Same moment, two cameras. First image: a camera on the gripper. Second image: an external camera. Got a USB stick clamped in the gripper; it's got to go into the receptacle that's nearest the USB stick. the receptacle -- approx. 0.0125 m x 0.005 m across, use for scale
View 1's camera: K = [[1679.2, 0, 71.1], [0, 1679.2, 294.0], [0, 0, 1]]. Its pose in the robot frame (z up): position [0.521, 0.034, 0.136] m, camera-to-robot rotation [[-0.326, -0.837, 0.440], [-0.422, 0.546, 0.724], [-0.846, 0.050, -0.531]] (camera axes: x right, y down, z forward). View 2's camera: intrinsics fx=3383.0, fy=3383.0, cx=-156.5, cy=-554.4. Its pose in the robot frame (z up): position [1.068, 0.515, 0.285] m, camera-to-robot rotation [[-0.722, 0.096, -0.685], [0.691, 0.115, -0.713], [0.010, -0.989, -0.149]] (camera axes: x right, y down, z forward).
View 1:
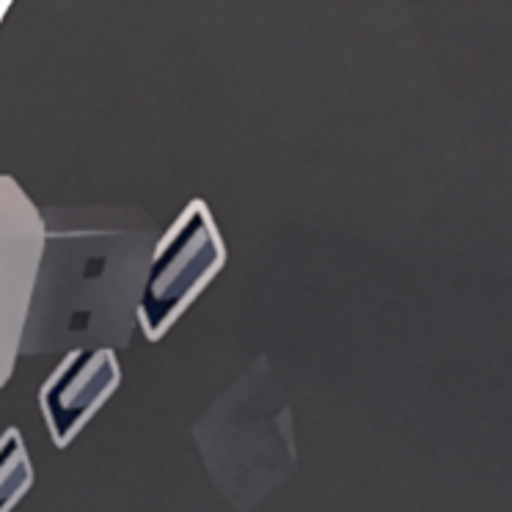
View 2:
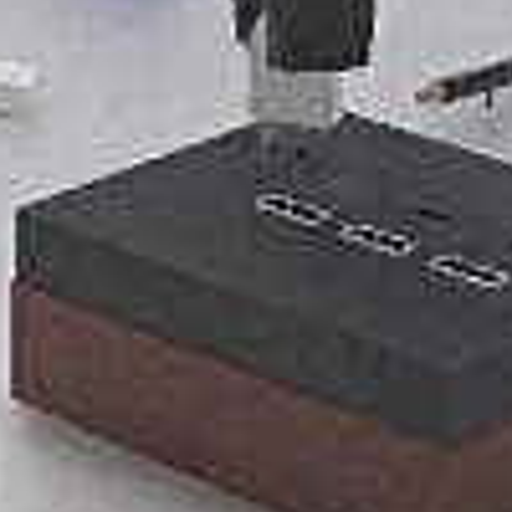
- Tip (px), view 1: x=134, y=276
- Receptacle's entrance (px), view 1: x=175, y=271
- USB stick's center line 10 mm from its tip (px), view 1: x=29, y=281
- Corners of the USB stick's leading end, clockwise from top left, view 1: x=140, y=202, x=164, y=230, x=129, y=349, x=106, y=320
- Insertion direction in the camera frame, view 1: [0.85, -0.05, 0.53]
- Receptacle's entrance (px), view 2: x=292, y=209
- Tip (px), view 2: x=290, y=174
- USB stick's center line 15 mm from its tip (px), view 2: x=294, y=100
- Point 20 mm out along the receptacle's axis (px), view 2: x=295, y=107
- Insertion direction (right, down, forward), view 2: [-0.01, 0.99, 0.15]
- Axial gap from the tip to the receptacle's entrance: 6.0 mm
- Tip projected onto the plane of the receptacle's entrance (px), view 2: x=289, y=204
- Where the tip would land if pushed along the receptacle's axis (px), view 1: x=191, y=273
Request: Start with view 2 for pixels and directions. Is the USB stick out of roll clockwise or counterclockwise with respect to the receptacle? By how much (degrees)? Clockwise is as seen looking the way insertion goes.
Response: 24° counterclockwise
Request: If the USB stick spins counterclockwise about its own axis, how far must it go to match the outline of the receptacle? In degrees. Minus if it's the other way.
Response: -24
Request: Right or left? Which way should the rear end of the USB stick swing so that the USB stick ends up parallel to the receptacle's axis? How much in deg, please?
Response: 1° left
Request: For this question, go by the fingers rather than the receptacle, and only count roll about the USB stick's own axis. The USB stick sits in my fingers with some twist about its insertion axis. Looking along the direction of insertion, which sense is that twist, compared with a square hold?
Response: Clockwise
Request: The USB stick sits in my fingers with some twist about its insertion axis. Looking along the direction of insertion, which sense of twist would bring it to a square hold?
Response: Counterclockwise
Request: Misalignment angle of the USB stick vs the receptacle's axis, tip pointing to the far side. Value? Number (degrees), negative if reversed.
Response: 4
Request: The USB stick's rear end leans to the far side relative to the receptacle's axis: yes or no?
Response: No
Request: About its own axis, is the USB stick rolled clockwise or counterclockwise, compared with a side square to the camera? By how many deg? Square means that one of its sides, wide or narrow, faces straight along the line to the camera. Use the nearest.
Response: Can't tell exactly from this view: somewhere between 27° clockwise and 10° counterclockwise. A closer look or another angle would help.
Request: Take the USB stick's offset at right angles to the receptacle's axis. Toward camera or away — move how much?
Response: 2.3 mm toward the camera.
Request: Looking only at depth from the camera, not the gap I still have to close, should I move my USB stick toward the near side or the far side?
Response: Toward the near side.
